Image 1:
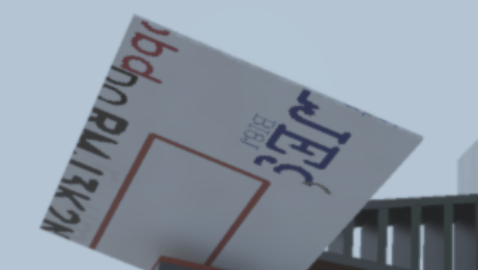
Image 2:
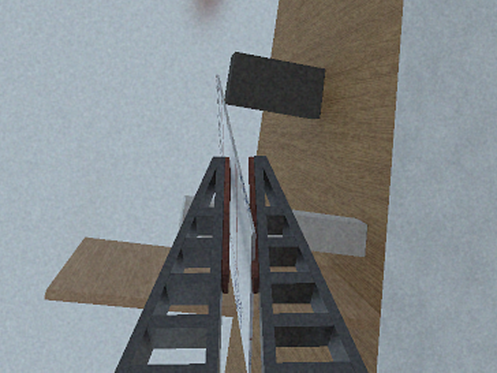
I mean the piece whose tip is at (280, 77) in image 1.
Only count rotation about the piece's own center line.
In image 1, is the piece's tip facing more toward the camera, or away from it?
Toward
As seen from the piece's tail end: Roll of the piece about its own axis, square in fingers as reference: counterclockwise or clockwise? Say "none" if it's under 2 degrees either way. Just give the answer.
Counterclockwise
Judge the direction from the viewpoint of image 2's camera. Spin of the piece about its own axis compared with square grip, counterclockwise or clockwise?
Counterclockwise
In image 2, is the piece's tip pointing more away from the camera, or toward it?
Away
